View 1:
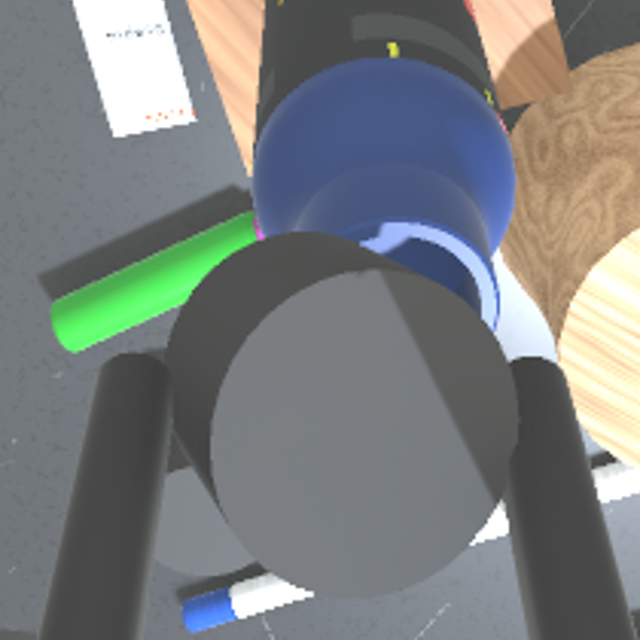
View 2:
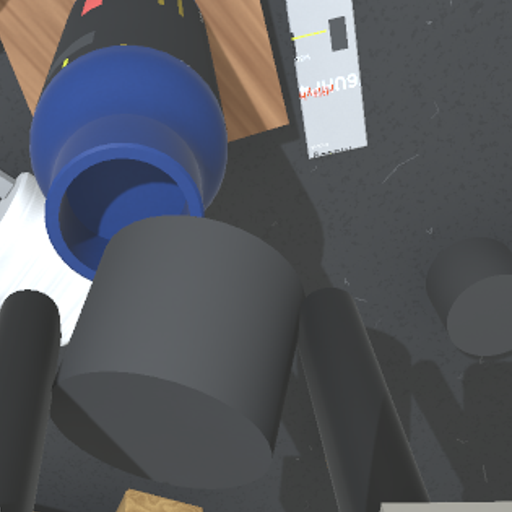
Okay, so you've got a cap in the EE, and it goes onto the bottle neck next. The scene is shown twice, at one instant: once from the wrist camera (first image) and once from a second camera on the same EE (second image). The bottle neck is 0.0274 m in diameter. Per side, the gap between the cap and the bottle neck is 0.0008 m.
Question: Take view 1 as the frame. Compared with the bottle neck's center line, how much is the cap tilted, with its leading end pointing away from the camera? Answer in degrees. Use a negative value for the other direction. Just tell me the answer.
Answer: 22

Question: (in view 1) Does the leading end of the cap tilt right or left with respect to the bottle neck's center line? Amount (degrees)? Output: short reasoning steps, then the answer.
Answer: Leading end at (298, 368)
20 mm back along its center line: (348, 414)
If it were straight, that would be at (296, 487)
The difference has a component of 55.2 px right
At about 9.54 px/mm, that's 55.2 / 9.54 = 5.8 mm
Its tail end leans asin(5.8 / 20) = 17° that way, so its leading end points left
Final answer: left, 17°

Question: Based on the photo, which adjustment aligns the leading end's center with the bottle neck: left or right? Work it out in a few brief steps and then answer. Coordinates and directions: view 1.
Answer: Leading end at (298, 368), bottle neck at (395, 310)
Gap along the axis ≈ 16.6 mm
Pushed straight on, it lands at (299, 288)
Its miss has a component of 95.3 px left
Scale that way ≈ 7.7 px/mm
Offset = 95.3 / 7.7 = 12.4 mm
Final answer: right

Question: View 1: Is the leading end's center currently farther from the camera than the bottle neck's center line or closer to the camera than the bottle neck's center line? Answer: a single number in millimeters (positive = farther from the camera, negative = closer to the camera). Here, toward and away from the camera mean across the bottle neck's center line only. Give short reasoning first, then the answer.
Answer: View 1: leading end at (298, 368), bottle neck at (395, 310)
View 2: leading end at (202, 285), bottle neck at (124, 220)
Let g be the gap along the axis, d the offset away from view 1's camera, and s the offset to the right in view 1
s ≈ -12.4 mm
In view 1 it looks 5.7 mm out along the axis: 0.57 g + 0.82 d + 0.05 s = 5.7
In view 2 it looks 9.1 mm out along the axis: 0.44 g - 0.89 d + 0.14 s = 9.1
Solving: g = 16.7 mm, d = -3.9 mm
Final answer: -3.9

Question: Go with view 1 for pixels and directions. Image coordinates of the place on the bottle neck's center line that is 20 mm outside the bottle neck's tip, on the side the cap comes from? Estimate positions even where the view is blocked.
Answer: (405, 410)

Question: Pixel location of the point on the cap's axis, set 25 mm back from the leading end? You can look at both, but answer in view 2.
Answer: (161, 423)

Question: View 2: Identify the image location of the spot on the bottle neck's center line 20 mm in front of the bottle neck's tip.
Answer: (120, 279)

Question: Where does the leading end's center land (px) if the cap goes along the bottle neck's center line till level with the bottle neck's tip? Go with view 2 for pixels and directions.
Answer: (197, 237)

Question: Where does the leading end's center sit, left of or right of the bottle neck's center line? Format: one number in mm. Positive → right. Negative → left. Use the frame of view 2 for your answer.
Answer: 12.6

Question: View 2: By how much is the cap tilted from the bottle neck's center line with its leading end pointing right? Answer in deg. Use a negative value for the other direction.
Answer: 16
